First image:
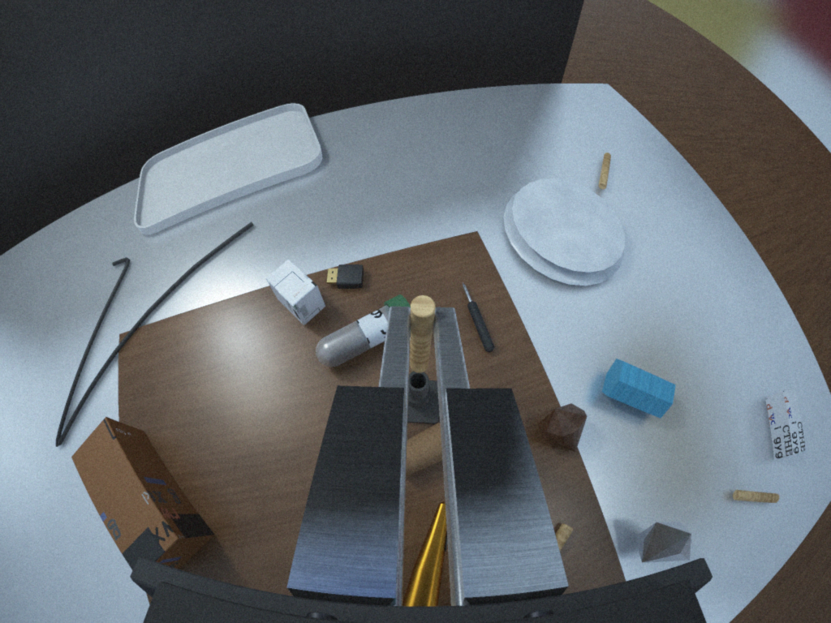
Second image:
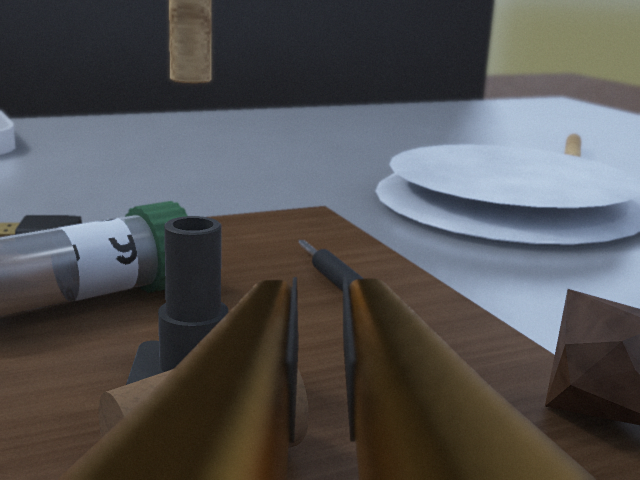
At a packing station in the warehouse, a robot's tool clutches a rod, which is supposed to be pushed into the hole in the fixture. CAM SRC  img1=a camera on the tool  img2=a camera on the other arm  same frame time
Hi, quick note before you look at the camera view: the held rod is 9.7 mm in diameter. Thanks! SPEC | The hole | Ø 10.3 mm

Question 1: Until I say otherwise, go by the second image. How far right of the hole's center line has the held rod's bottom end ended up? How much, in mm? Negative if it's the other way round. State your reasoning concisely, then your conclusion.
Tip at (191, 80), hole at (192, 224)
Gap along the axis ≈ 36.3 mm
Pushed straight in, it lands at (192, 226)
Its miss has a component of 0.8 px left
Scale that way ≈ 4.01 px/mm
Offset = 0.8 / 4.01 = 0.2 mm
So: -0.2
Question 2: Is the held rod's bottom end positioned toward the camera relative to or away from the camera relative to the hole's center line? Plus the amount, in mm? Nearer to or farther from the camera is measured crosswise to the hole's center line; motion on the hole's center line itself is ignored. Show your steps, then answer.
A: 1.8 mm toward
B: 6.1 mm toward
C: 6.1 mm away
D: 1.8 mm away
The second image: tip at (191, 80), hole at (192, 224)
The first image: tip at (419, 364), hole at (418, 380)
Let g be the gap along the axis, d the offset away from the second image's camera, and s the offset to the right in the second image
s ≈ -0.2 mm
In the second image it looks 33.9 mm out along the axis: 0.95 g + 0.31 d = 33.9
In the first image it looks 8.8 mm out along the axis: 0.29 g + 0.95 d + 0.09 s = 8.8
Solving: g = 36.3 mm, d = -1.8 mm
So: A
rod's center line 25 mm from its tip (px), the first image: (420, 347)
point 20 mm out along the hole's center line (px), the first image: (418, 371)
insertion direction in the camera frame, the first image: [-0.01, 0.46, 0.89]
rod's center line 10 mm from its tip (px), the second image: (190, 37)
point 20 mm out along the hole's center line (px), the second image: (192, 146)
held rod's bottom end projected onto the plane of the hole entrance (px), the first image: (417, 383)
